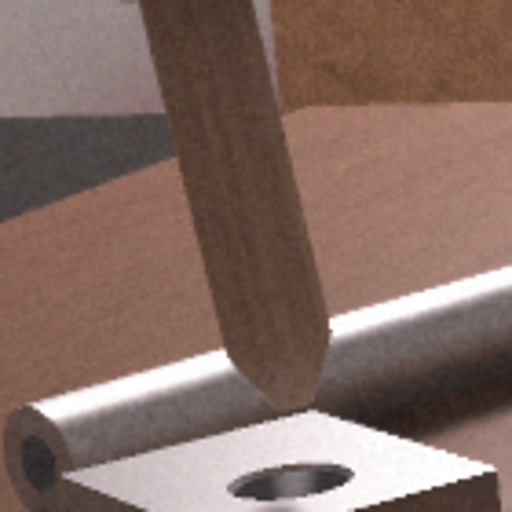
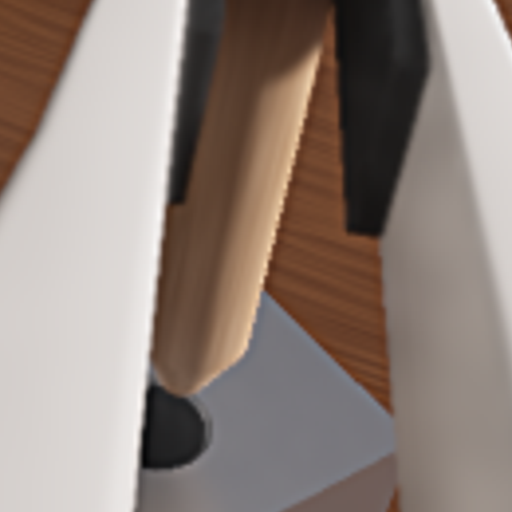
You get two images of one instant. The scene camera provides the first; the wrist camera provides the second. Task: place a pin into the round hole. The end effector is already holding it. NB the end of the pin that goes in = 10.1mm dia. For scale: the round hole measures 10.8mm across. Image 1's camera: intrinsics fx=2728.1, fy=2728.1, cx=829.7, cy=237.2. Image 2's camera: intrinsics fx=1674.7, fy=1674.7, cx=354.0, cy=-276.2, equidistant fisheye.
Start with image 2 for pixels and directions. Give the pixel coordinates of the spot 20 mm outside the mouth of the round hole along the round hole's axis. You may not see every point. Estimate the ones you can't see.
(184, 275)

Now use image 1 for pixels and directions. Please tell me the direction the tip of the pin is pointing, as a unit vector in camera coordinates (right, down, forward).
[0.19, 0.96, 0.21]

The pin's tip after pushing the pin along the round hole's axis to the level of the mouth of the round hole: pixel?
(302, 475)

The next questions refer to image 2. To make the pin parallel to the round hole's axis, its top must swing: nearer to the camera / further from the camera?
Nearer

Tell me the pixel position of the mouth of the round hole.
(149, 421)

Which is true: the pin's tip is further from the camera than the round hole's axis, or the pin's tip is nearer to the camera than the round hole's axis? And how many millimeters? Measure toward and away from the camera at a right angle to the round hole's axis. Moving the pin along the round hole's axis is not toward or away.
Nearer, 1 mm

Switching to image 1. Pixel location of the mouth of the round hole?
(290, 481)

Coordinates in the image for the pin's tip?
(294, 404)

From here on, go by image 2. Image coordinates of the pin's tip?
(180, 382)

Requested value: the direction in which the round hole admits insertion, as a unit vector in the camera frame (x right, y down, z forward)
[-0.23, 0.88, 0.41]

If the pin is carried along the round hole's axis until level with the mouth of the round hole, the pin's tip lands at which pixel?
(168, 430)

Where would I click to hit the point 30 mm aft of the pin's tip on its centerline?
(241, 110)

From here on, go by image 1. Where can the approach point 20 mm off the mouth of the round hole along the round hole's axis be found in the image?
(268, 276)

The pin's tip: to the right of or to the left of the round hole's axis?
Right

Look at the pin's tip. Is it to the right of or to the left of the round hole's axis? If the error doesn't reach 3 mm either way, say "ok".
ok
